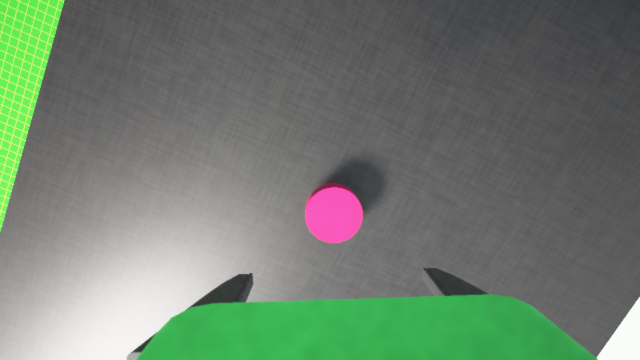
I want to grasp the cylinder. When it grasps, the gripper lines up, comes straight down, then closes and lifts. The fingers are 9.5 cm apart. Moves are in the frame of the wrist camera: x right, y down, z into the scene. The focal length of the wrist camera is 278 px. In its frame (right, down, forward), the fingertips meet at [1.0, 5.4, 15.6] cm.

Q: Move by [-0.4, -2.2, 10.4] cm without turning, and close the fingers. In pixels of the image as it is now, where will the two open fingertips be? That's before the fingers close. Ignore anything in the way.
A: [275, 215] and [376, 212]

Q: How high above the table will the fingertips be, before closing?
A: 1.4 cm

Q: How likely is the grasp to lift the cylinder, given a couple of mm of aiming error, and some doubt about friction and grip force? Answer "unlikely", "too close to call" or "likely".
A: likely

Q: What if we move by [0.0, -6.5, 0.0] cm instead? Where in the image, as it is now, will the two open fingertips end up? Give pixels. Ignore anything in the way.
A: [253, 163] and [422, 158]

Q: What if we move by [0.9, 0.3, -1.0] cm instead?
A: [265, 290] and [446, 285]

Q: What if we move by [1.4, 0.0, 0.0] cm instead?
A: [277, 278] and [446, 273]

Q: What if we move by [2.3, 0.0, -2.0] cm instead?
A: [290, 292] and [483, 286]
